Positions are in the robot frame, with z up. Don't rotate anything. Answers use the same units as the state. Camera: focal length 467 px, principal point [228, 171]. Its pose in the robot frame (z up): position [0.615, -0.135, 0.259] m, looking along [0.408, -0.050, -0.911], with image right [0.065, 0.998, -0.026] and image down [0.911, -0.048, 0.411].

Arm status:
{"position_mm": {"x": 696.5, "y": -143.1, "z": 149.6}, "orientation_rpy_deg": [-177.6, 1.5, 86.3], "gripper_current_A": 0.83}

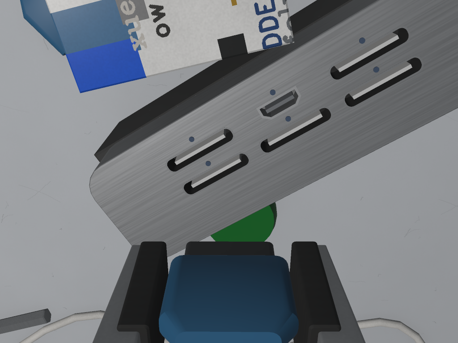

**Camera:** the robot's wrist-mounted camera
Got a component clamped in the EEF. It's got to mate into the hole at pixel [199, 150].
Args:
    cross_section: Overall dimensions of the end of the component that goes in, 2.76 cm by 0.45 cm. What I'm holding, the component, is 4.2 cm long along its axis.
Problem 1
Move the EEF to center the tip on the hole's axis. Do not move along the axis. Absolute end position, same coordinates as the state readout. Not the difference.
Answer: {"x": 678.2, "y": -154.2, "z": 149.6}
